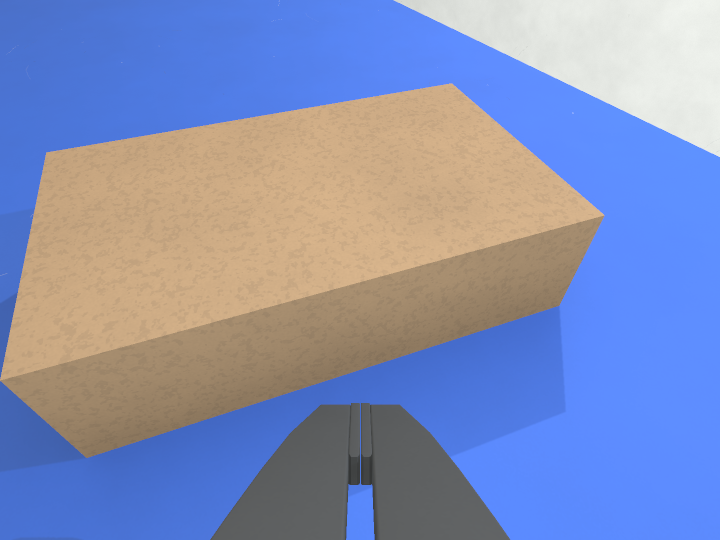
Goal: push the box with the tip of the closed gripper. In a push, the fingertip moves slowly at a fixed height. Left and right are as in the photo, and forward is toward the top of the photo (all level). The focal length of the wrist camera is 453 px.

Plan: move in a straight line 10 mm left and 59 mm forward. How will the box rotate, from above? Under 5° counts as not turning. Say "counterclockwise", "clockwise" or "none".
none

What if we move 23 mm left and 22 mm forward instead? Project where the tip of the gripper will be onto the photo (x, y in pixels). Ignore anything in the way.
(274, 335)

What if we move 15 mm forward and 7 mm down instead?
(360, 372)

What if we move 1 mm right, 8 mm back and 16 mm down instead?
(365, 475)
